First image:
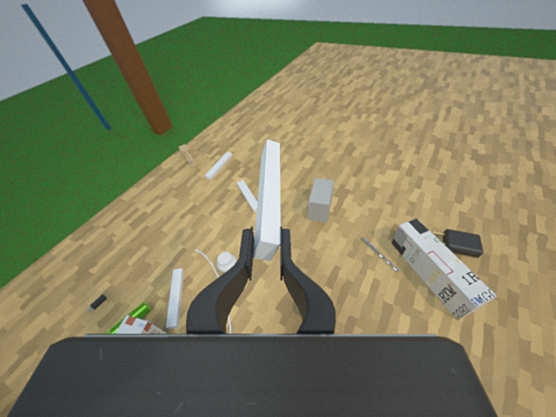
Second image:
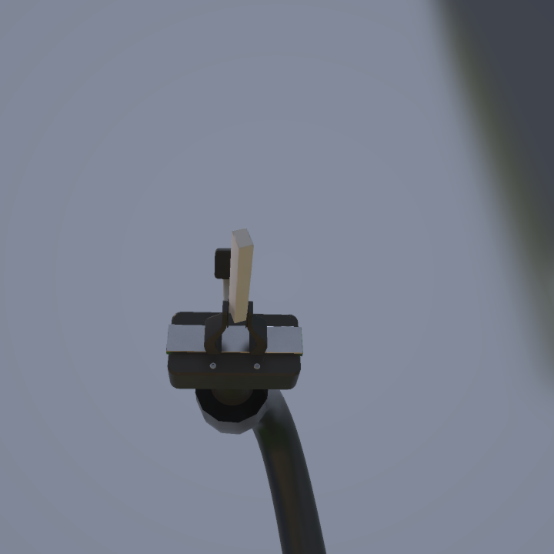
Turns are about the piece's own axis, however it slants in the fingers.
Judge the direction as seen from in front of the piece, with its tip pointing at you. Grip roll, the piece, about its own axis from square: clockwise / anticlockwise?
anticlockwise
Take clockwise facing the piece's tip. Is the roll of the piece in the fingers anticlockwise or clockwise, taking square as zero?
anticlockwise
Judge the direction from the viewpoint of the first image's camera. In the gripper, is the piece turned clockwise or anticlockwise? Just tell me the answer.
clockwise
